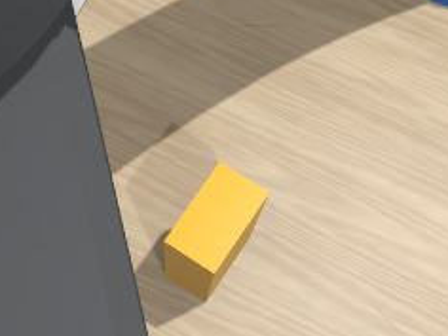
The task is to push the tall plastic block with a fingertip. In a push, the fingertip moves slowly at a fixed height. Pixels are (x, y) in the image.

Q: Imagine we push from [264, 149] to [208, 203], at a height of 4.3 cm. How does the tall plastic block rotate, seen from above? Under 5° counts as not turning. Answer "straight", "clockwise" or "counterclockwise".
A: counterclockwise
